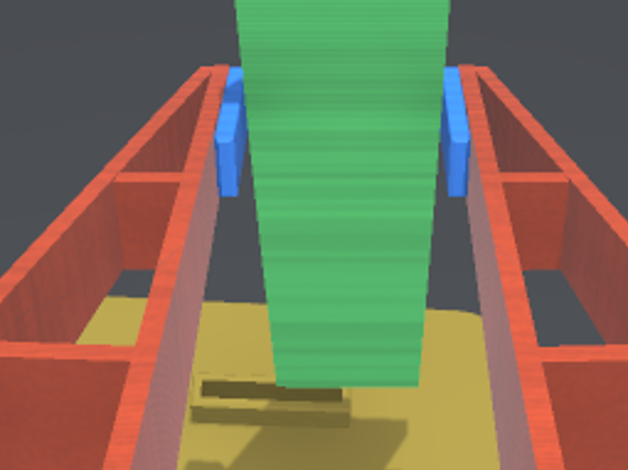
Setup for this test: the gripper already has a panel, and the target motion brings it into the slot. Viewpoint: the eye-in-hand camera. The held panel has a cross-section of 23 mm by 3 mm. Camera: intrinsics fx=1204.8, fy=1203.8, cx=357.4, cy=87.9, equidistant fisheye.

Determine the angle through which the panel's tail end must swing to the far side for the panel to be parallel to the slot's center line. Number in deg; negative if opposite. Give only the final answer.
6.2
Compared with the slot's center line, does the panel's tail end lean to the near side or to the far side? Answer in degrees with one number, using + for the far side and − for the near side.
-6.2
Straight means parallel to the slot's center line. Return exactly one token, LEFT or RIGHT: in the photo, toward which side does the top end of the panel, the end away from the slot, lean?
LEFT
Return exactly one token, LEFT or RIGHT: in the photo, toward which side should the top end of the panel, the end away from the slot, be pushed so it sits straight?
RIGHT
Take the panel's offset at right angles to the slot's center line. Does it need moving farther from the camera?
Yes.
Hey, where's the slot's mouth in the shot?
(271, 391)
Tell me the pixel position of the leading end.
(347, 379)
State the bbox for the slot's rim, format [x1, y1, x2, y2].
[200, 379, 341, 402]
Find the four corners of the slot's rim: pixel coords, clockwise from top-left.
(201, 379), (341, 385), (341, 402), (200, 397)
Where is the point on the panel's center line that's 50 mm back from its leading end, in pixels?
(345, 192)
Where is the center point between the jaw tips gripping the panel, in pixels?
(344, 94)
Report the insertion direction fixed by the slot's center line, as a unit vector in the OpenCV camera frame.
[-0.07, 0.75, 0.66]
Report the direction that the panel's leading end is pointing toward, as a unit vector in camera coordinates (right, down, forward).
[0.00, 0.68, 0.73]
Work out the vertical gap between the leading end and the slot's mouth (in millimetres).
7 mm
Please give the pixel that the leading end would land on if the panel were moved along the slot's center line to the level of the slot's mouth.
(345, 402)
